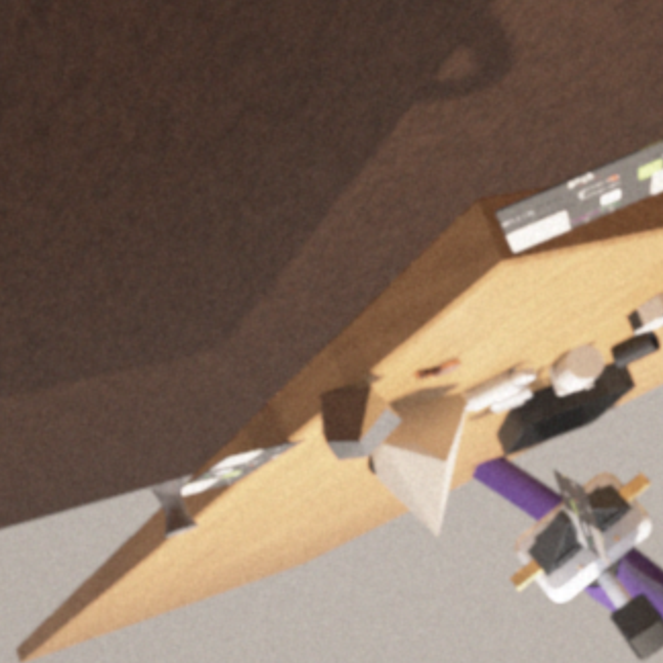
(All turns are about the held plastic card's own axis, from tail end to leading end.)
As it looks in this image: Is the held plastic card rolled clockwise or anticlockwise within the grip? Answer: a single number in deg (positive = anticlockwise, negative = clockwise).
-18
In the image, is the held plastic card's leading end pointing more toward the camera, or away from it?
toward
